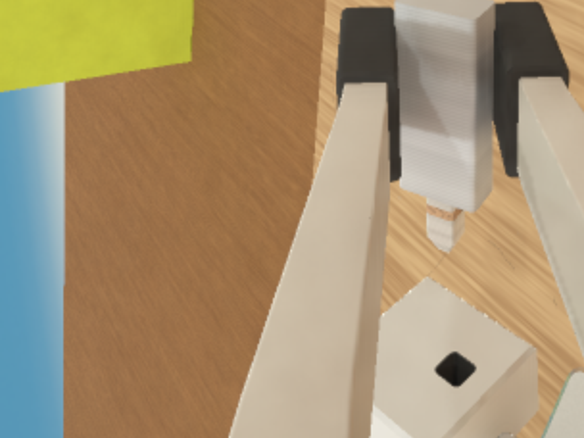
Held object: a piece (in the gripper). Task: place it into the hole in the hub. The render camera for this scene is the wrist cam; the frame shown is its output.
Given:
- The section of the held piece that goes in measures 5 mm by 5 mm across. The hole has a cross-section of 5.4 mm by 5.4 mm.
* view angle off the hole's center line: 40.4 degrees

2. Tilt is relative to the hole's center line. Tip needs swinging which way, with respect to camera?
Away from the camera.

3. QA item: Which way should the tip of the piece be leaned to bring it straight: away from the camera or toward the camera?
The tip should be leaned 3.3° away from the camera.

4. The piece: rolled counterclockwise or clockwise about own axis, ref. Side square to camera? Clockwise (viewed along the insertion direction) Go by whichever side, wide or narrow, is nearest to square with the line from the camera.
clockwise

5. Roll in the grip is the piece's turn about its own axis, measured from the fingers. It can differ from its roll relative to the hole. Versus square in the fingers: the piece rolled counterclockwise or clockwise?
clockwise
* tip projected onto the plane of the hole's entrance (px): (455, 363)
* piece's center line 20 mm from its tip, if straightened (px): (438, 146)
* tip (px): (446, 246)
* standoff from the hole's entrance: 26.0 mm
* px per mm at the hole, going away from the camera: 5.0
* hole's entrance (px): (455, 369)

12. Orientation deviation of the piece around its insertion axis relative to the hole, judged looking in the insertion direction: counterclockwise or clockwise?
counterclockwise

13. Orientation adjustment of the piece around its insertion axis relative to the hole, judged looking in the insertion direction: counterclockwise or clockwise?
clockwise

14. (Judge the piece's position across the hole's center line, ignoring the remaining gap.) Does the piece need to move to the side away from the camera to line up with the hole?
No

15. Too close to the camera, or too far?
Too far.
